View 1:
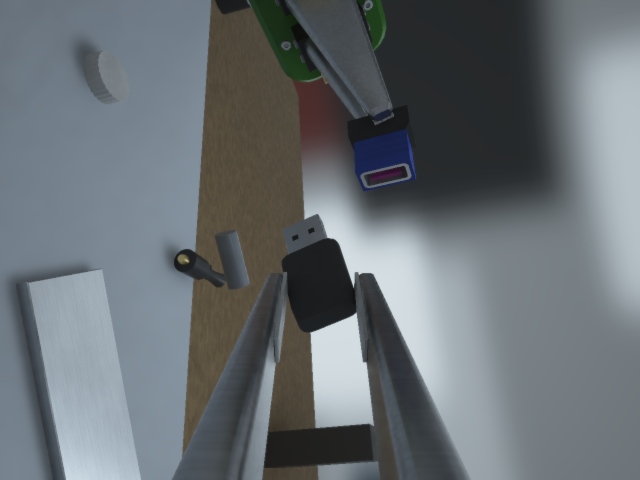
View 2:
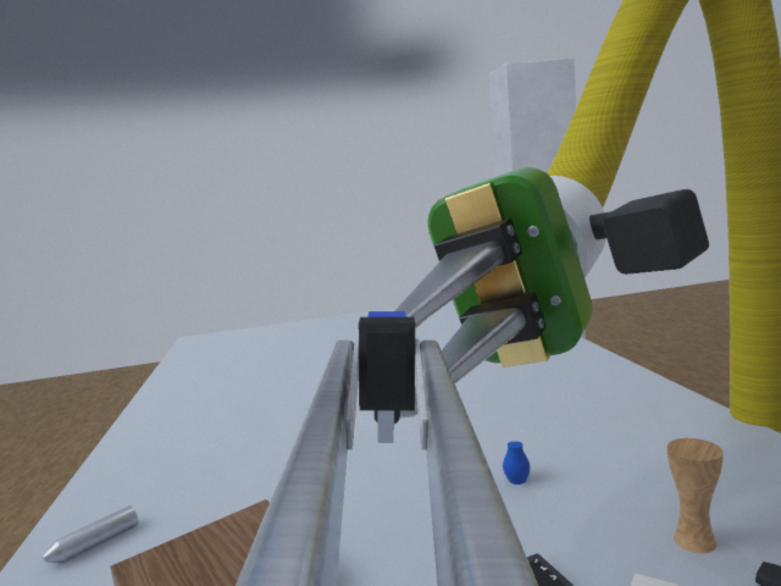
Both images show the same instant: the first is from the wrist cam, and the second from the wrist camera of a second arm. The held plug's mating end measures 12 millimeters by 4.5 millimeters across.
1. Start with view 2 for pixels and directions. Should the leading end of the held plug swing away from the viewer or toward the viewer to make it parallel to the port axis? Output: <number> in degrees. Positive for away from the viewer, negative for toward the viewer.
-15

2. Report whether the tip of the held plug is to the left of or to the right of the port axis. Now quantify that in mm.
0.2 mm left

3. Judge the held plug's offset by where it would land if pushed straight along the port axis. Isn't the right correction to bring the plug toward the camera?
Yes

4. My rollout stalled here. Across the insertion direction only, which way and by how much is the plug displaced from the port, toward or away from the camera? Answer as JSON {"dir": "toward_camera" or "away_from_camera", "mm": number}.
{"dir": "away_from_camera", "mm": 27.1}

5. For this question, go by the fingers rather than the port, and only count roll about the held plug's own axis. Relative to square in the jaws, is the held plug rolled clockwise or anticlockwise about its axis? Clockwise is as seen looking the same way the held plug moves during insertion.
anticlockwise

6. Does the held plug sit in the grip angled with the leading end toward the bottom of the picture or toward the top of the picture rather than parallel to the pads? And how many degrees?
12 degrees down

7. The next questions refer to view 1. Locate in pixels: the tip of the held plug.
(302, 225)

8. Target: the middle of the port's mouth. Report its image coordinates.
(385, 176)

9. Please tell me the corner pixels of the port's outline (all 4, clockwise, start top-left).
(363, 175), (404, 165), (408, 176), (367, 186)

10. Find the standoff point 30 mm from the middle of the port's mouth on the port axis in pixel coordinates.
(393, 258)

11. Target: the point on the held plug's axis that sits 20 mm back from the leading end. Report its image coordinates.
(316, 275)

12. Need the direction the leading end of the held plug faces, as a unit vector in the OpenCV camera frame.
[-0.21, -0.72, 0.66]

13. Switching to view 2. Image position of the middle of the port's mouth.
(386, 343)

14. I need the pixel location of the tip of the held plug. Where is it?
(385, 426)

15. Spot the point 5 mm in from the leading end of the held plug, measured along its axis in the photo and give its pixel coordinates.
(386, 415)

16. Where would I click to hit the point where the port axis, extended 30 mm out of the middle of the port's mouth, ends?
(386, 320)

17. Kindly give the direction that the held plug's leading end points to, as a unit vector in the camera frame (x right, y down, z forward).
[-0.03, 0.40, -0.91]

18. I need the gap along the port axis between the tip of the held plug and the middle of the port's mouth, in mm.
11.9

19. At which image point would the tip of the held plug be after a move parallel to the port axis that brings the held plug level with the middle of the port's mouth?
(385, 443)

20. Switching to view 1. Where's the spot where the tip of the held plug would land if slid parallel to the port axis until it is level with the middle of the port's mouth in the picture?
(303, 195)
